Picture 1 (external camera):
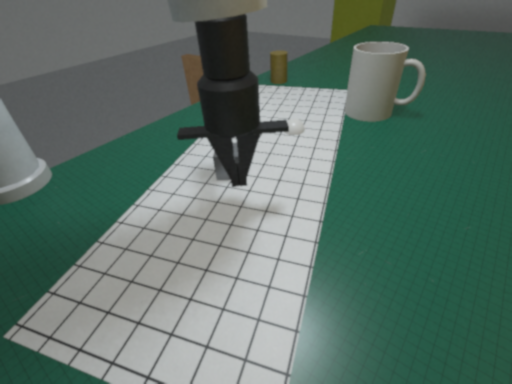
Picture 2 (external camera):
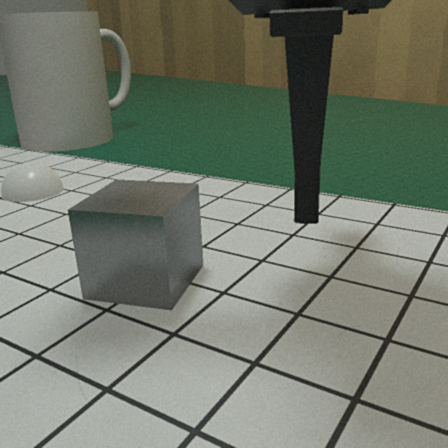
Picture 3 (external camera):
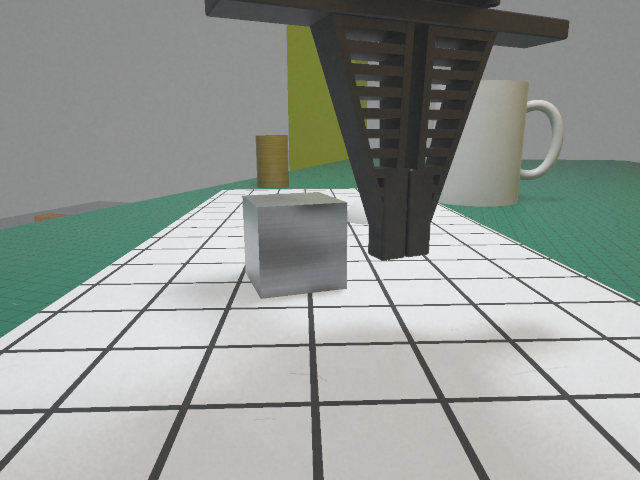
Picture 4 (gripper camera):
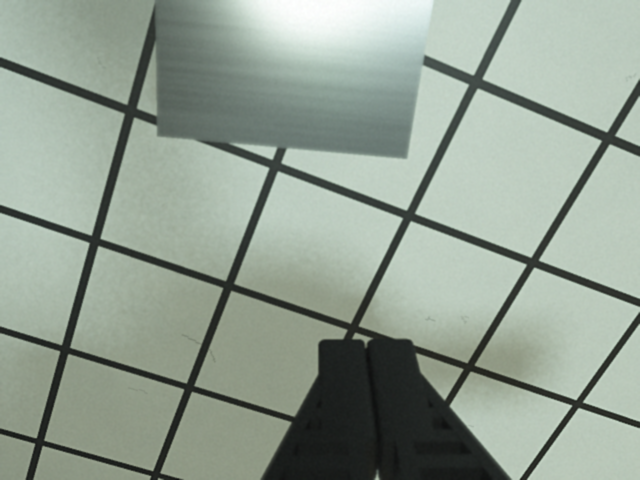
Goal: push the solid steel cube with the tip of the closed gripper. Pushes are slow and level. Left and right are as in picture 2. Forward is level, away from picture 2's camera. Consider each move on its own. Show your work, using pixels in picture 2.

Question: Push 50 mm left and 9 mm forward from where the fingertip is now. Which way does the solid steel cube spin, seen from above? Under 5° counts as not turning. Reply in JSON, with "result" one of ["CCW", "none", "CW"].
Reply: Center of mass: (141, 240)
Path: (306, 215) to (182, 211)
Looking along the push, its line passes 13 mm right of the center of mass.
Pushing on the right turns it counterclockwise.
Answer: {"result": "CCW"}

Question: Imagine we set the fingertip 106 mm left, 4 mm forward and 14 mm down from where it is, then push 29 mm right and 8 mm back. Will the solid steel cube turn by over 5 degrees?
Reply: Center of mass: (141, 240)
Path: (48, 252) to (113, 259)
Looking along the push, its line passes 7 mm right of the center of mass.
Pushing on the right turns it counterclockwise.
Answer: Yes

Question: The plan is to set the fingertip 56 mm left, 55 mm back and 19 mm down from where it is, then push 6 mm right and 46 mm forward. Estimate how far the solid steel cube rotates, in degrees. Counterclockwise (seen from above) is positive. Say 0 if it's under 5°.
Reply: Center of mass: (141, 240)
Path: (149, 344) to (180, 273)
Looking along the push, its line passes 16 mm right of the center of mass.
Pushing on the right turns it counterclockwise.
Answer: 46

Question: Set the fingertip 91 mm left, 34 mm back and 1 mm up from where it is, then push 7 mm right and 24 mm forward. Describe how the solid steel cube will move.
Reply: Center of mass: (141, 240)
Path: (49, 258) to (88, 229)
Looking along the push, its line passes 15 mm left of the center of mass.
Pushing on the left turns it clockwise.
Answer: It slides, and turns clockwise by about 25° (seen from above).

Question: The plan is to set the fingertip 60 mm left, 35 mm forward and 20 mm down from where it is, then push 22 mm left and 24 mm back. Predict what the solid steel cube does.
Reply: Center of mass: (141, 240)
Path: (169, 231) to (112, 254)
Looking along the push, its line passes 20 mm right of the center of mass.
Pushing on the right turns it counterclockwise.
Answer: It slides, and turns counterclockwise by about 45° (seen from above).

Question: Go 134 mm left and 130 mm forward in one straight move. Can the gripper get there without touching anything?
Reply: Path of the gripper's tip: (306, 215) to (66, 150)
Height above the table: 27 mm to 27 mm
Nothing is in the way.
Answer: Yes.
